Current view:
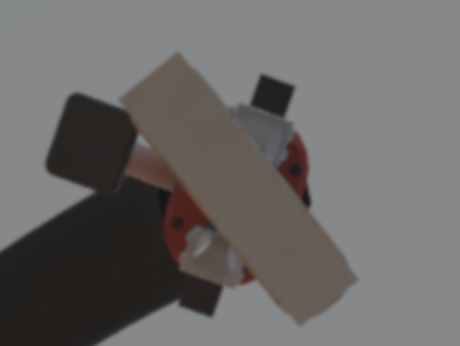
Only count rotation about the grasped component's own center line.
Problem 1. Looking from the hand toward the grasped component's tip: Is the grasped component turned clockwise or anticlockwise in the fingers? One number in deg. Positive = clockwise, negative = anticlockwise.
-31

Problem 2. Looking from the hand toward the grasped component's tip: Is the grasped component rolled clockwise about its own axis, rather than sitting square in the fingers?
No

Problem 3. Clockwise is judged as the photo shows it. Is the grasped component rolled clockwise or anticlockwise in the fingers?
Clockwise

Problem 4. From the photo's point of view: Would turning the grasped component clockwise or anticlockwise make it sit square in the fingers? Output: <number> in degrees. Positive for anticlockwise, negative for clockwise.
31
